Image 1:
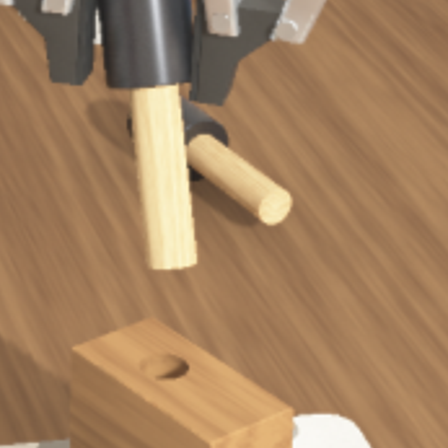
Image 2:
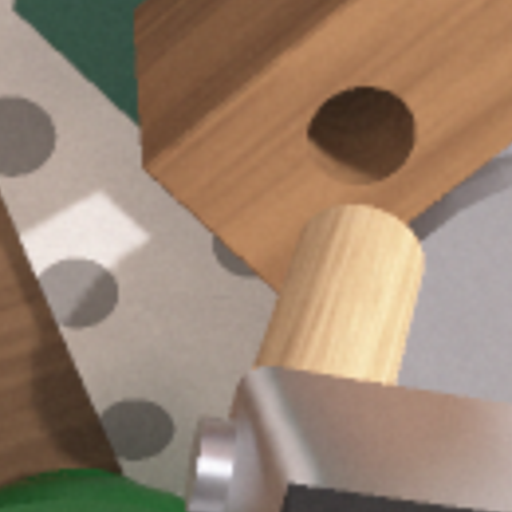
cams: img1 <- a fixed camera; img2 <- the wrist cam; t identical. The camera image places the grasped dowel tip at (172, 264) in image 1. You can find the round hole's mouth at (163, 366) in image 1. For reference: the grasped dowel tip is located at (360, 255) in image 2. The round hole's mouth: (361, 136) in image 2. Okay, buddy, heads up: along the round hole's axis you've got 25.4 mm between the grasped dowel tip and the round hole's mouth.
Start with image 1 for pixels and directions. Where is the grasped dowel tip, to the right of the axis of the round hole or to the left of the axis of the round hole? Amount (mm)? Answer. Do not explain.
1.1 mm right

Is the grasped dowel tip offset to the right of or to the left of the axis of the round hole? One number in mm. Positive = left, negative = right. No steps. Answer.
-1.1

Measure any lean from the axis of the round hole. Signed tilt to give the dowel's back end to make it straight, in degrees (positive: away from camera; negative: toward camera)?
-20°

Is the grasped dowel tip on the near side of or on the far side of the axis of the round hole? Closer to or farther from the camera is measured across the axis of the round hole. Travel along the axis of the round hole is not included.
Far side

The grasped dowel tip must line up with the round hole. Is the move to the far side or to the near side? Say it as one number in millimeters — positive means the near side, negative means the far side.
4.3

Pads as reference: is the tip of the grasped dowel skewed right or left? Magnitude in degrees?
12° right

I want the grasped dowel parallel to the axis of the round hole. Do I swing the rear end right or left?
Right

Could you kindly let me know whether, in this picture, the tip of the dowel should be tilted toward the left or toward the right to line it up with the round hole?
The tip should be tilted toward the left.
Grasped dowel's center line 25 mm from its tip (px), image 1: (160, 159)
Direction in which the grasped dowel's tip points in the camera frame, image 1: [0.11, 0.99, 0.02]
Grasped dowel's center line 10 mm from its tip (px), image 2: (338, 329)
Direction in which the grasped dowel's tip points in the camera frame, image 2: [0.26, -0.64, 0.72]
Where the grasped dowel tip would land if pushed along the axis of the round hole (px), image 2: (322, 128)
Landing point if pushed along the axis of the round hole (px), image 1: (168, 357)
